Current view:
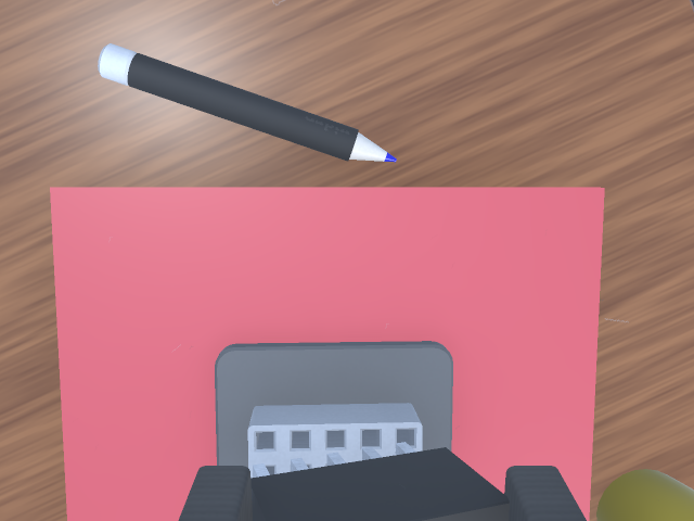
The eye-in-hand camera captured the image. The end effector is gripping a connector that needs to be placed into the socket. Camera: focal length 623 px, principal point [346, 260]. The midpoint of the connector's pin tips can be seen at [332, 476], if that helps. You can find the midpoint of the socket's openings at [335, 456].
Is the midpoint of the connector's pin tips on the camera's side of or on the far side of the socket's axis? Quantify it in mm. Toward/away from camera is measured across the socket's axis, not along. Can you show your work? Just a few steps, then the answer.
Leading end at [332, 476], socket at [335, 456]
Gap along the axis ≈ 8.1 mm
Pushed straight in, it lands at [331, 459]
Its miss has a component of 2.6 px away from the camera
Scale that way ≈ 4.21 px/mm
Offset = 2.6 / 4.21 = 0.6 mm
Answer: Far side, 0.6 mm
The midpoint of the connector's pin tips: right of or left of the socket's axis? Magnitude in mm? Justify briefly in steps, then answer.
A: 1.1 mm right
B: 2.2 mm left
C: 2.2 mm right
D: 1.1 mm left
Leading end at [332, 476], socket at [335, 456]
Gap along the axis ≈ 8.1 mm
Pushed straight in, it lands at [331, 459]
Its miss has a component of 5.0 px left
Scale that way ≈ 4.4 px/mm
Offset = 5.0 / 4.4 = 1.1 mm
Answer: D
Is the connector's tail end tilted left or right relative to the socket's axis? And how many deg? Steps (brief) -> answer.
Leading end at [332, 476]
10 mm back along its center line: [348, 498]
If it were straight, that would be at [334, 499]
The difference has a component of 14.3 px right
At about 5.03 px/mm, that's 14.3 / 5.03 = 2.8 mm
Its tail end leans asin(2.8 / 10) = 16° that way, so its leading end points left
Answer: Right, 16°
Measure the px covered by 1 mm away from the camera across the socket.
4.2
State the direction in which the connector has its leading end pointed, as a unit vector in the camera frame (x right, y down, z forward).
[-0.34, -0.11, 0.93]
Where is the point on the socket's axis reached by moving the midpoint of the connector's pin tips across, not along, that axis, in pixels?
[337, 472]
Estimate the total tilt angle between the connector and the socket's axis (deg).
17°
